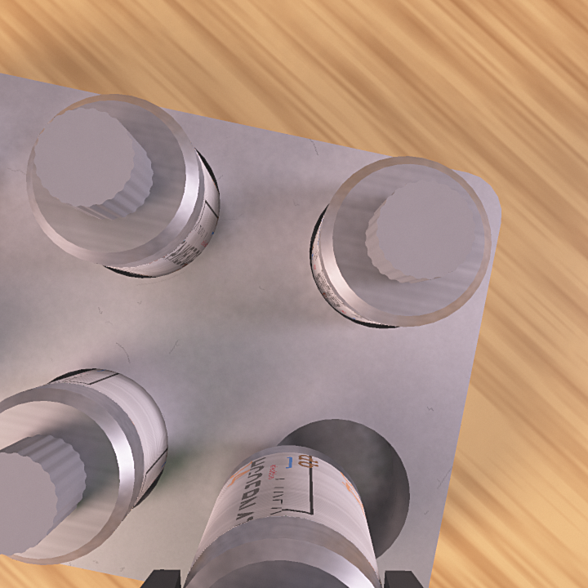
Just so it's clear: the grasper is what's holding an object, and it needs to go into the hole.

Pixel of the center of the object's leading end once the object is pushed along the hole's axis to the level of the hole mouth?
[289, 508]
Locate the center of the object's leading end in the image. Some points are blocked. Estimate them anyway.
[289, 514]
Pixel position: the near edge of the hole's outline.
[324, 419]
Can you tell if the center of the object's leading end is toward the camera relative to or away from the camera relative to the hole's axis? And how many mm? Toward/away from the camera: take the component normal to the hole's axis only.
Away, 1.5 mm
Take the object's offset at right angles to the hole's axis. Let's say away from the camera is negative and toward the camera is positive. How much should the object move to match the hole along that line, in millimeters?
+1.5 mm
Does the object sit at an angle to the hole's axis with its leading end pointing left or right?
Right
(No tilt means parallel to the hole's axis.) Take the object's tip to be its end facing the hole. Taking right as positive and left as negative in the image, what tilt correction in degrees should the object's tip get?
-2.7°
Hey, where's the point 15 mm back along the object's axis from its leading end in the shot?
[287, 550]
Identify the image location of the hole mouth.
[334, 495]
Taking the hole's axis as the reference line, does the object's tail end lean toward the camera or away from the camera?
Away
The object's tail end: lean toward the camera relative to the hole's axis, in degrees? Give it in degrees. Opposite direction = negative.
-4.2
